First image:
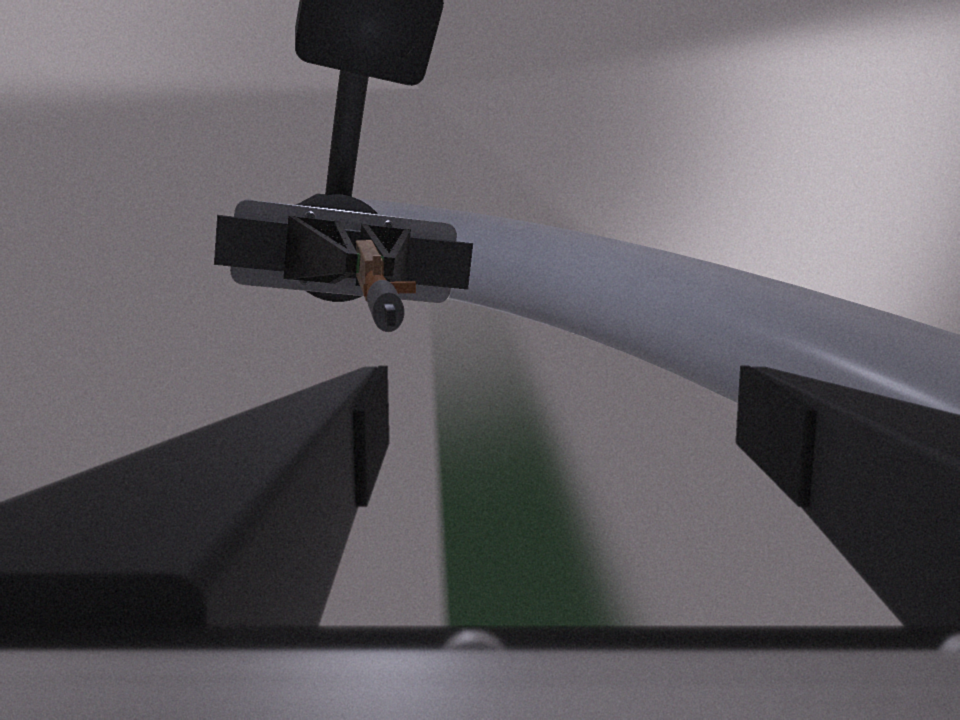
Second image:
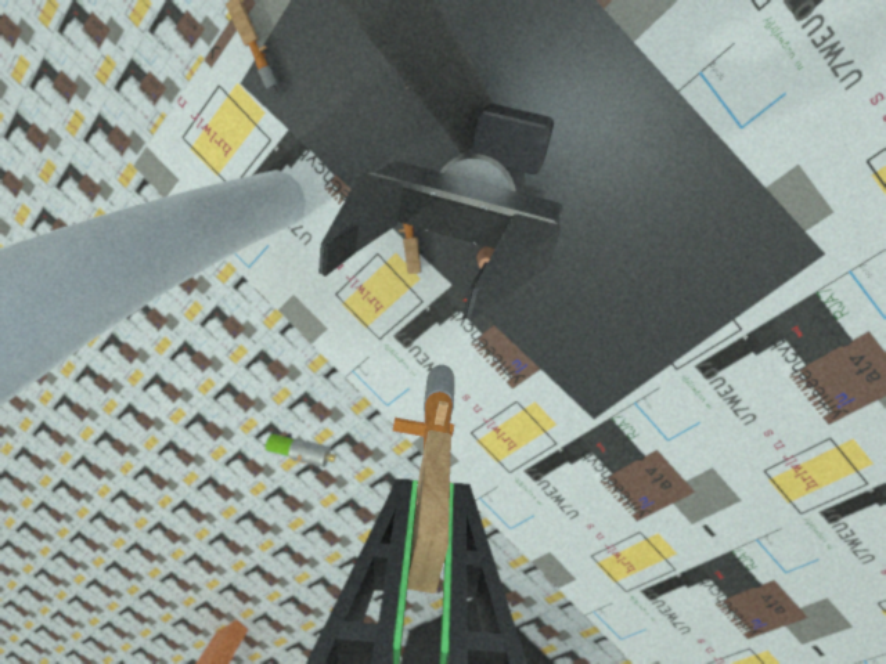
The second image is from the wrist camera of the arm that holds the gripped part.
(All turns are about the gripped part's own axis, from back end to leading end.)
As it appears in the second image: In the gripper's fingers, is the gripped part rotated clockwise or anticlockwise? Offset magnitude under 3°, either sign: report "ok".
clockwise
